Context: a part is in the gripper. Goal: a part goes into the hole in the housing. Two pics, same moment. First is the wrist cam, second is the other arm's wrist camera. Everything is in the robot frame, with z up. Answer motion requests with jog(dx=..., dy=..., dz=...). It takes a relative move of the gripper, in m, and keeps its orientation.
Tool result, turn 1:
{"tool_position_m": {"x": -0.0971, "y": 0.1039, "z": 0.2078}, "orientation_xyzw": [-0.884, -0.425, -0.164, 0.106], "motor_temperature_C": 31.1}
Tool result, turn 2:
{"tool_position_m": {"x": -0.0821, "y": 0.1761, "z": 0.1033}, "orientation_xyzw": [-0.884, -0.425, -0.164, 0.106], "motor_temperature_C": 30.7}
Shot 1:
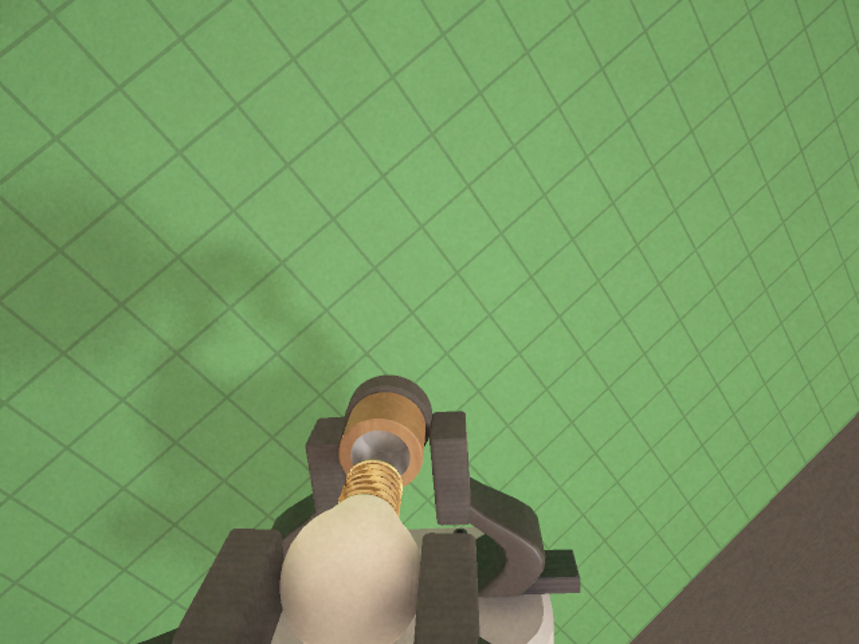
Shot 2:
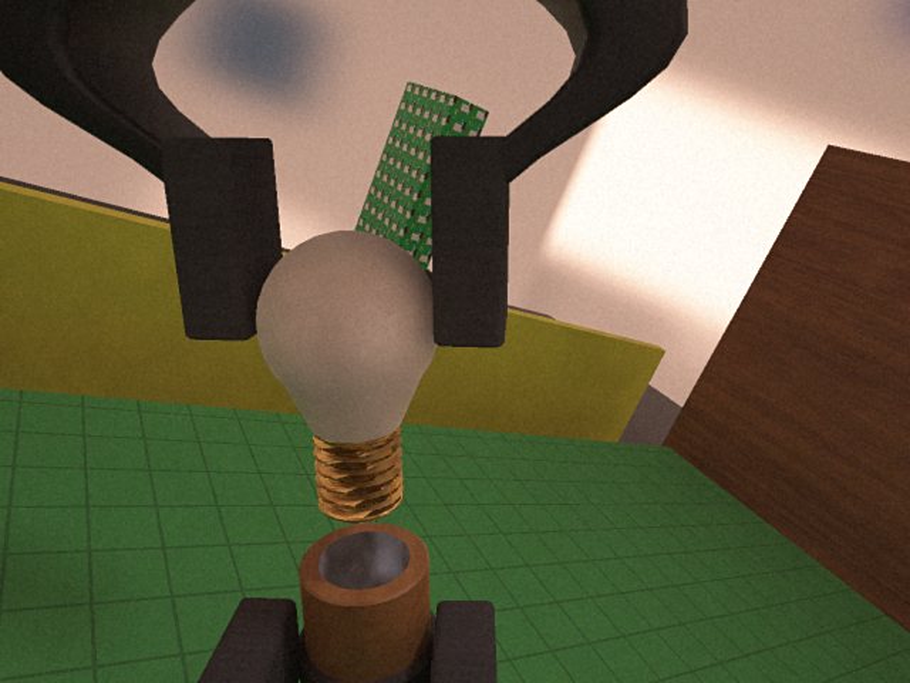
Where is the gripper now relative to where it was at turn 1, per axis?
{"x": 0.0150, "y": 0.0722, "z": -0.1045}
